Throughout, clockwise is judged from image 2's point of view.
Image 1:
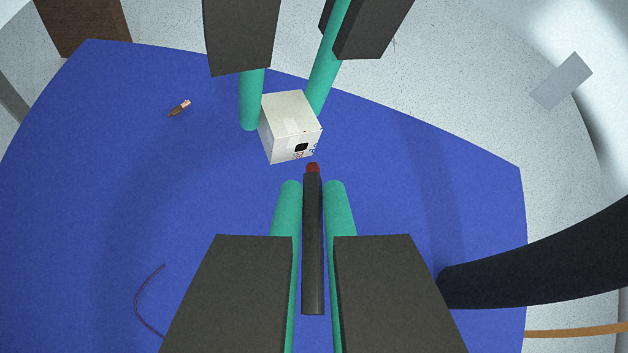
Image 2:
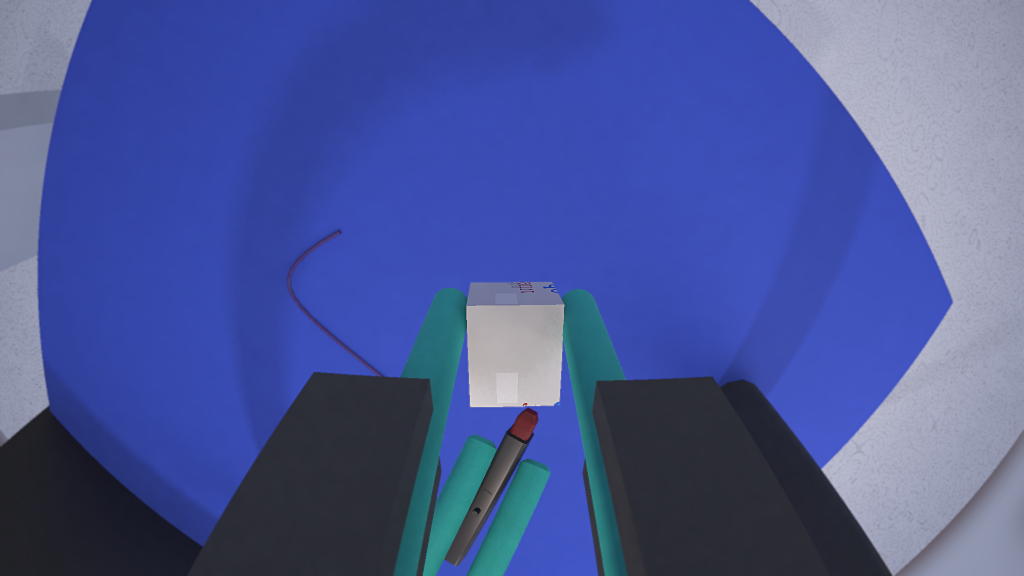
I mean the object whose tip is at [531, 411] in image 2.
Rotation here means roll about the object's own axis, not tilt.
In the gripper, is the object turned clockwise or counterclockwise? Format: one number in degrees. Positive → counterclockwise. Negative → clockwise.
-11
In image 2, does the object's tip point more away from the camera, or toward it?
Toward
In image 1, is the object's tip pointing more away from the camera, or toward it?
Away
